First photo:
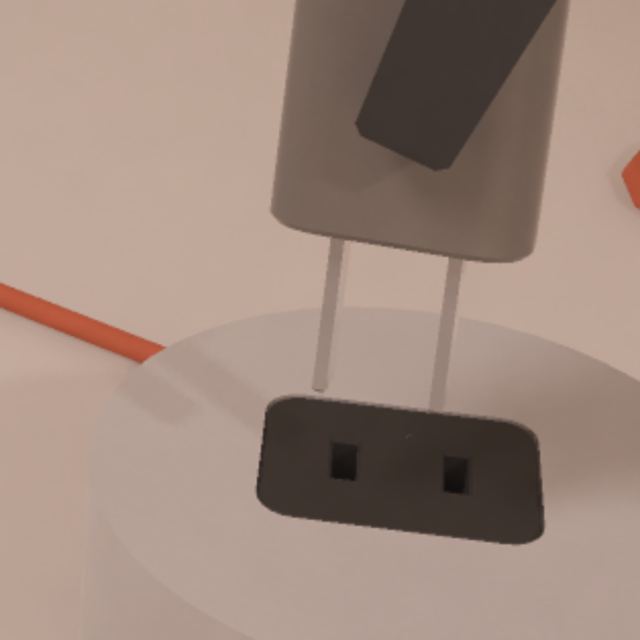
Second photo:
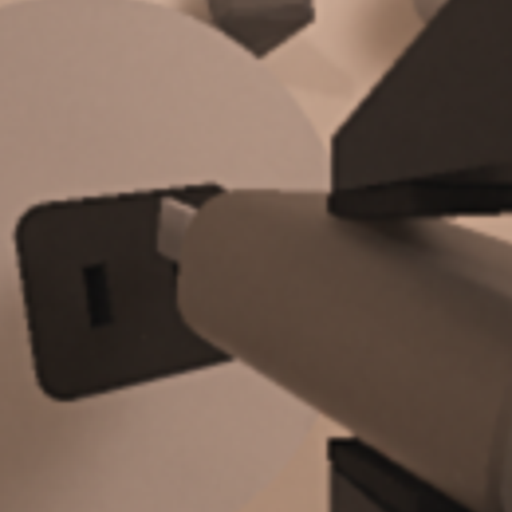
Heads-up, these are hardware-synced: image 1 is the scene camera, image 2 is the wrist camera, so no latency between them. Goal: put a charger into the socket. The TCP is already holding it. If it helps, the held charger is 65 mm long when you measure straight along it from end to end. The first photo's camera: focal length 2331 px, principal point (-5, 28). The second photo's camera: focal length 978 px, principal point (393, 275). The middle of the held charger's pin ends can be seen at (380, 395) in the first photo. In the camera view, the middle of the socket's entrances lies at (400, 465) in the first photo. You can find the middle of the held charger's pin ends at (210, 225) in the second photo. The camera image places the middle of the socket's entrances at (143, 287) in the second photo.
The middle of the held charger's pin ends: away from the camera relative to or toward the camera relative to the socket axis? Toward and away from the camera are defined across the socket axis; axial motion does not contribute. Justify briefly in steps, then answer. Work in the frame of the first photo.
The first photo: leading end at (380, 395), socket at (400, 465)
The second photo: leading end at (210, 225), socket at (143, 287)
Let g be the gap along the axis, d the offset away from the first photo's camera, and s the offset to the right in the first photo
s ≈ -3.1 mm
In the first photo it looks 7.2 mm out along the axis: 0.84 g + 0.55 d = 7.2
In the second photo it looks -8.5 mm across the axis (down is positive): 0.98 d + 0.21 s = -8.5
Solving: g = 13.8 mm, d = -8.0 mm
Answer: Toward

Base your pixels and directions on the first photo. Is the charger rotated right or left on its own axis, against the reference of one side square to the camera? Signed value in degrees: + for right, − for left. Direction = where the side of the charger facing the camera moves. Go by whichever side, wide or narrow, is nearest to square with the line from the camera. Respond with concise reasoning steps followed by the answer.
Across its leading end, its midline runs from (316, 383) to (444, 407)
Square to the camera, that would run from (315, 385) to (445, 405)
So it's rolled about 5° left
Answer: -5

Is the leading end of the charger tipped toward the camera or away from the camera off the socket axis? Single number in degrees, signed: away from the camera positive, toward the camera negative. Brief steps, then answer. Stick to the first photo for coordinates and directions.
If it were straight, the charger would be seen about 59° from end-on
It's seen about 72° from end-on
Its back end leans 72 - 59 = 13° away from the camera, so its leading end points toward the camera
Answer: -13

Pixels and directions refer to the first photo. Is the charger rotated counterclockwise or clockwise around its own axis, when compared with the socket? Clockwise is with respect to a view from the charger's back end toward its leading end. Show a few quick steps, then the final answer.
Across its leading end, its midline runs from (316, 383) to (444, 407)
Matched to the socket, that would run from (315, 386) to (445, 404)
So it's rolled about 8° clockwise
Answer: Clockwise
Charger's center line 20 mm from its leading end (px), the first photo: (403, 219)
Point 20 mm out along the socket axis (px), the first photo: (418, 314)
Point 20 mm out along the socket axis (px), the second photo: (218, 294)
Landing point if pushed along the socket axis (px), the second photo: (159, 226)
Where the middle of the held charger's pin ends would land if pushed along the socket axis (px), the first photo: (368, 501)
